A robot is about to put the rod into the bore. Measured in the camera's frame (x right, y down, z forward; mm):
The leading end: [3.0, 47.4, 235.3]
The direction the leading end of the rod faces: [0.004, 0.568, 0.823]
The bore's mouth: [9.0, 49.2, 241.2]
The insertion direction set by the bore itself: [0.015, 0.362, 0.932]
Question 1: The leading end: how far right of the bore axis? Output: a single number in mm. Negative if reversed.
-5.9

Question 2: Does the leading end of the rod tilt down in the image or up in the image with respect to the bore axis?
down

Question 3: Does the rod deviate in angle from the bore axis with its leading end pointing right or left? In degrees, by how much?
left, 1°

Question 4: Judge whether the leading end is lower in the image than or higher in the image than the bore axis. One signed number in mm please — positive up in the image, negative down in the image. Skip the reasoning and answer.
-0.5
